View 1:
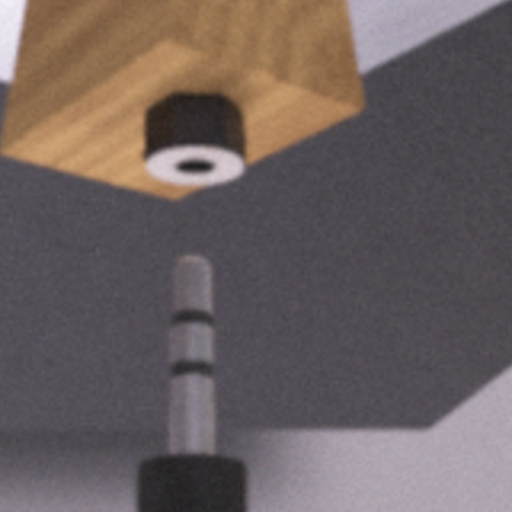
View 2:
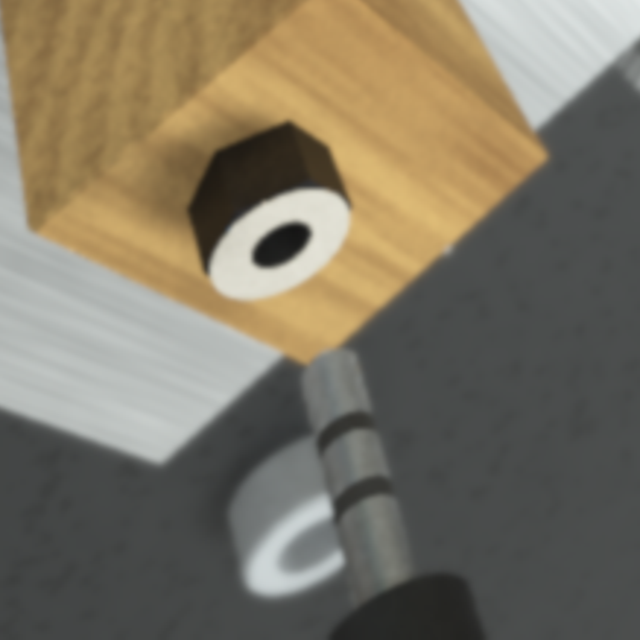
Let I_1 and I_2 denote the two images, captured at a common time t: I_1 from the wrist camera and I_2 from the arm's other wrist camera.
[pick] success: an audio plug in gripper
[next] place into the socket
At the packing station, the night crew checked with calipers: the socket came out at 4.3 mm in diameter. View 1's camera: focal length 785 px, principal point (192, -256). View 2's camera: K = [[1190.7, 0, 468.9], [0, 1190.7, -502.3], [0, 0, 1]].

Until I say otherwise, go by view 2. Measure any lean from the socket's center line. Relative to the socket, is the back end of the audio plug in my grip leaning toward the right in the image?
No
